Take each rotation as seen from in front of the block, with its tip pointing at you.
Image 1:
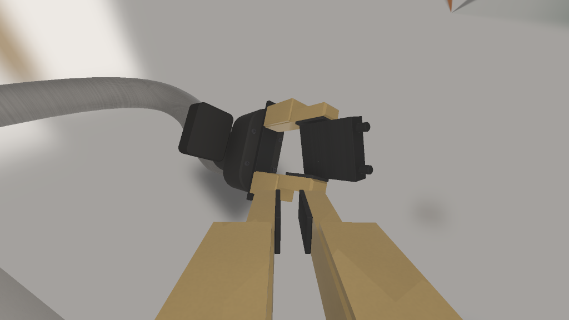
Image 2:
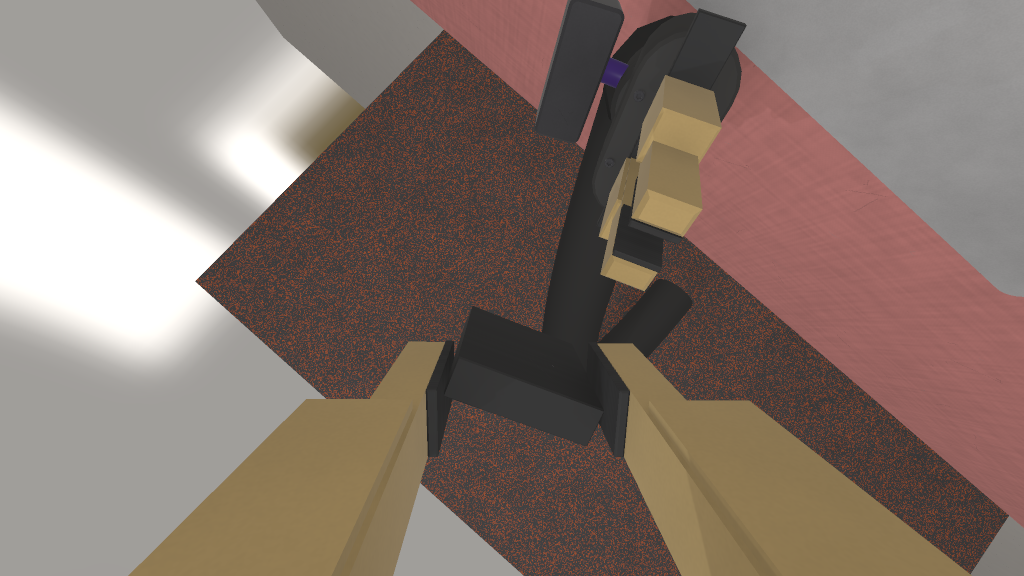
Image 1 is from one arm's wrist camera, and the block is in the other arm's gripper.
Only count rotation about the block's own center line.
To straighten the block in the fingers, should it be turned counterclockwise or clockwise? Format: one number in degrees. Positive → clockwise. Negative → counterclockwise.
+21
